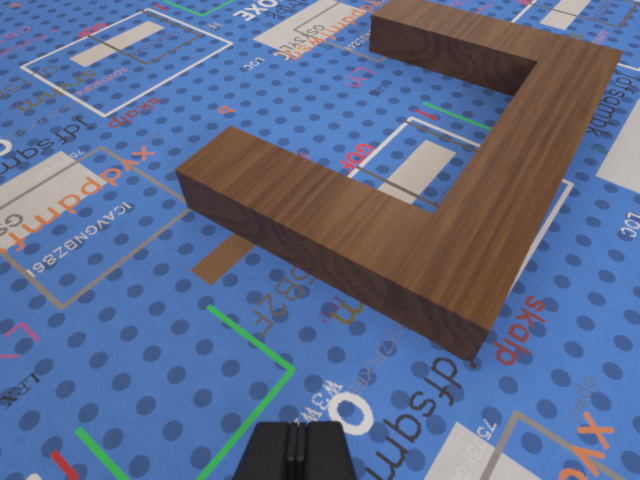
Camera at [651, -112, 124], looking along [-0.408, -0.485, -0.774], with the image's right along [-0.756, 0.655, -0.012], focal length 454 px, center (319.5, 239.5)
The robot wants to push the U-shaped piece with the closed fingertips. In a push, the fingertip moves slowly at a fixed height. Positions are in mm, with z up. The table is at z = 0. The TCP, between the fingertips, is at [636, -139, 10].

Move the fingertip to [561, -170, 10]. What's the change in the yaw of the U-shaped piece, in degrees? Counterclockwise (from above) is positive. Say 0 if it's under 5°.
0
